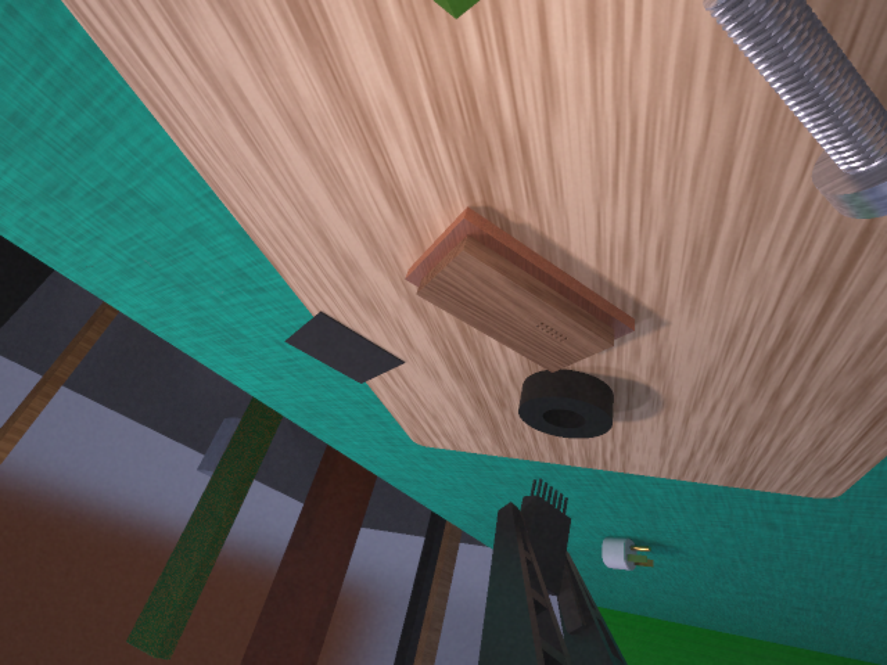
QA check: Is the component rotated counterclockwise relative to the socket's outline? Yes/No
No
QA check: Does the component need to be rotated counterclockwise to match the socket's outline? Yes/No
Yes
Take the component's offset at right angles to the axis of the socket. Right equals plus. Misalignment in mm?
6.4 mm
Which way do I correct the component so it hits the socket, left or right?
left
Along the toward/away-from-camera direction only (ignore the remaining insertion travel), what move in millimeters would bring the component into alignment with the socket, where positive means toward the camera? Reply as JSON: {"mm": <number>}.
{"mm": -2.7}
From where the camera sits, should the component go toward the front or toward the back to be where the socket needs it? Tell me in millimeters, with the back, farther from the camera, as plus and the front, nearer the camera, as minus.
+2.7 mm
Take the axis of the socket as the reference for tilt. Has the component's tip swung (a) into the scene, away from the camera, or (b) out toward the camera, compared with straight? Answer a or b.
a
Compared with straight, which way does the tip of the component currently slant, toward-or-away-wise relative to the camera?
Away from the camera
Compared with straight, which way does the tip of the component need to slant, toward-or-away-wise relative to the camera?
Toward the camera
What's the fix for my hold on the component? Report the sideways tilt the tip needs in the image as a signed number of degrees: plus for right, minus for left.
-4°
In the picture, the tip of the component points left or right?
right
